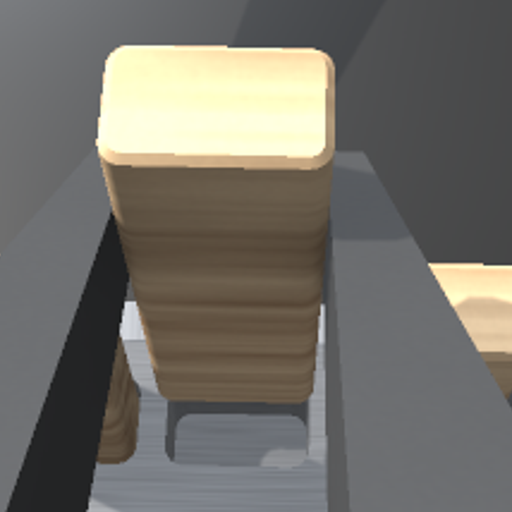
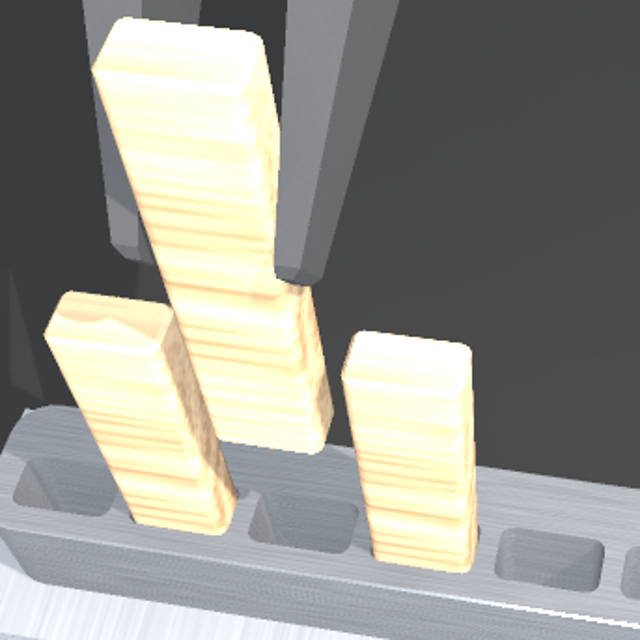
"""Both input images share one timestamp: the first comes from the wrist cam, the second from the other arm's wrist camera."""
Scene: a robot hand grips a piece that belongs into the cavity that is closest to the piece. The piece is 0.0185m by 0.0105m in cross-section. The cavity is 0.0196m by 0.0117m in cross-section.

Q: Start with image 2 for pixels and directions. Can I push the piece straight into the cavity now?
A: Yes. It's lined up and straight, so slide it straight in.

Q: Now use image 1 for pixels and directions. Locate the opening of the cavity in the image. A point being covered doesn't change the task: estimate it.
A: (238, 421)

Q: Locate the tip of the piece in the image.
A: (236, 358)

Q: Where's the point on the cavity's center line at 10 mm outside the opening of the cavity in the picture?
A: (236, 402)

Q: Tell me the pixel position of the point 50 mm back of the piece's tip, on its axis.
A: (224, 192)

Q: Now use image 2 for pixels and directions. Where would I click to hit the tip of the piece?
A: (275, 424)

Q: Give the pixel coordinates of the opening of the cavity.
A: (303, 522)

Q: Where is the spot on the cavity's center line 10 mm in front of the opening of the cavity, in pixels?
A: (295, 490)

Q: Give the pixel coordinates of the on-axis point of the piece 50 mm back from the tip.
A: (210, 177)

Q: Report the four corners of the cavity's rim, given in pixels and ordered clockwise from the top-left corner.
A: (261, 489), (361, 504), (347, 555), (245, 540)

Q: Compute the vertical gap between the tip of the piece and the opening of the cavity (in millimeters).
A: 28.9 mm

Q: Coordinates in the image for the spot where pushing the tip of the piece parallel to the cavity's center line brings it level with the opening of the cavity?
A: (301, 522)

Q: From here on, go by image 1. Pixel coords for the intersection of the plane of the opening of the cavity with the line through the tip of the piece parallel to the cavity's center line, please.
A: (240, 420)

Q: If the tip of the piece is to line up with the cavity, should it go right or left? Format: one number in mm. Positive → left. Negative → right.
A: 0.3
